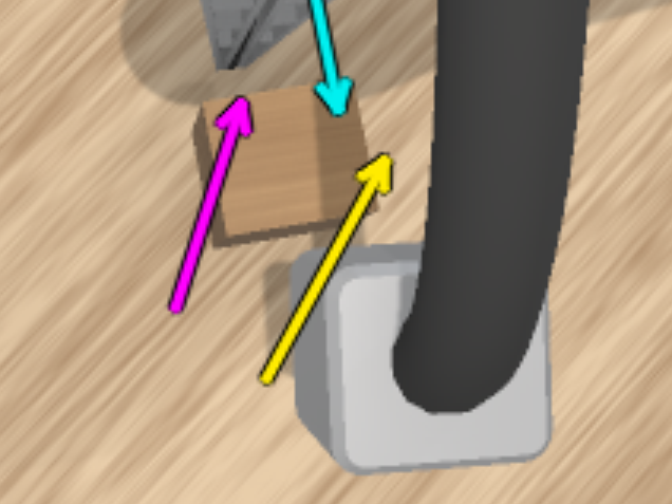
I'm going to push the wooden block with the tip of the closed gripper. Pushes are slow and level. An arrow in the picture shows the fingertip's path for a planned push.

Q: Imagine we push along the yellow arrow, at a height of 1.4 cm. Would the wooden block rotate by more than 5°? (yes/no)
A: yes
